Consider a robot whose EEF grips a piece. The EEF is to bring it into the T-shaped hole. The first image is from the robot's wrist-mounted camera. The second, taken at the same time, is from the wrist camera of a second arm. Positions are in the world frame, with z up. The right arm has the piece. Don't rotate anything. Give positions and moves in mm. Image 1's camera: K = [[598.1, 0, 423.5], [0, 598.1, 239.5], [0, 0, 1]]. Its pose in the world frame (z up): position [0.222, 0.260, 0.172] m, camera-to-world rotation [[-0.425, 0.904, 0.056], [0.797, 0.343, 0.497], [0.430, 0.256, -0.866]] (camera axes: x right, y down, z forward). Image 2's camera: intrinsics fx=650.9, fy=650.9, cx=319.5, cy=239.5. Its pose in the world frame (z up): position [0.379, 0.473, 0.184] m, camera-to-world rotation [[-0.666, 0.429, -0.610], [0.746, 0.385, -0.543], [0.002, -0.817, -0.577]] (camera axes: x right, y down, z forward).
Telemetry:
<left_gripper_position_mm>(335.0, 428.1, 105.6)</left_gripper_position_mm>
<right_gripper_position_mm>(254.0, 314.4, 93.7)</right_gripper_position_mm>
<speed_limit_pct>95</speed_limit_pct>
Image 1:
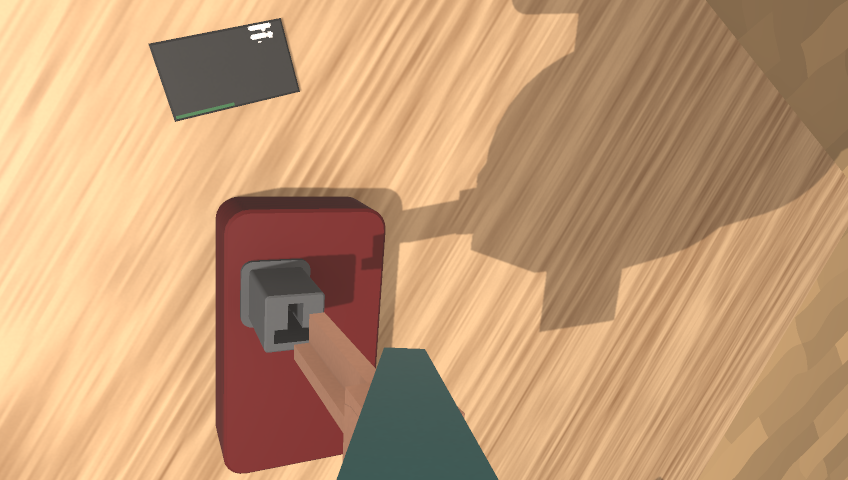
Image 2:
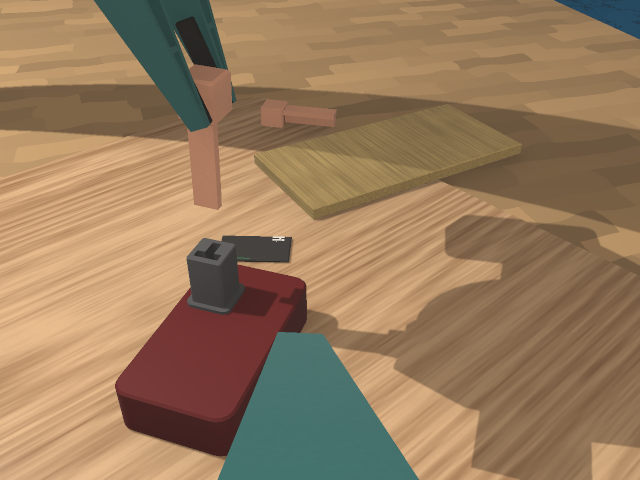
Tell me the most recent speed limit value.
95%

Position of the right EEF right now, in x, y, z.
(254.0, 314.4, 93.7)

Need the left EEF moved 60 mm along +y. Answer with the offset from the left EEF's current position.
(0.0, 60.0, 0.0)
